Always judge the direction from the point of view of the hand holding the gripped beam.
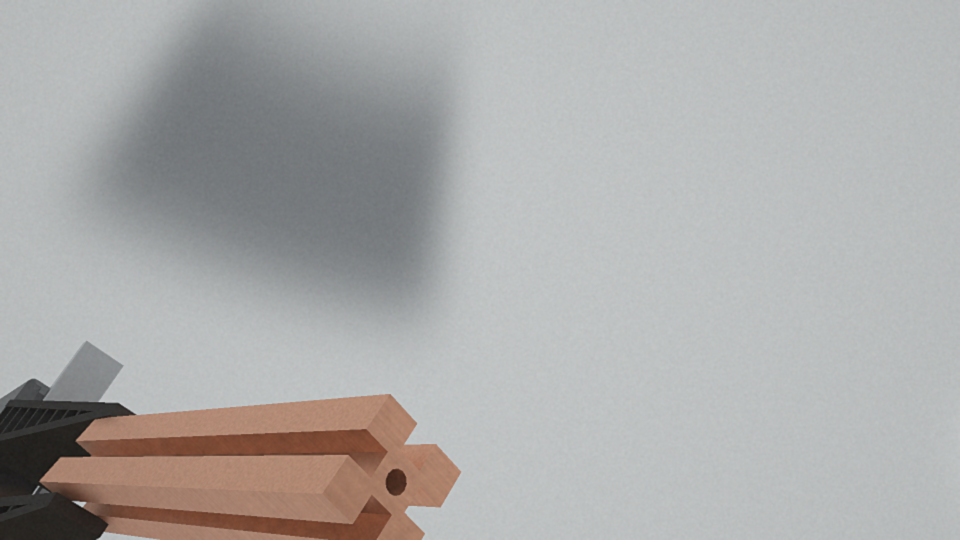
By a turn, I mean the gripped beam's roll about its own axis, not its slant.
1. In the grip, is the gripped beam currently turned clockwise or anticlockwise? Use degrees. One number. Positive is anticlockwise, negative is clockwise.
+6.9
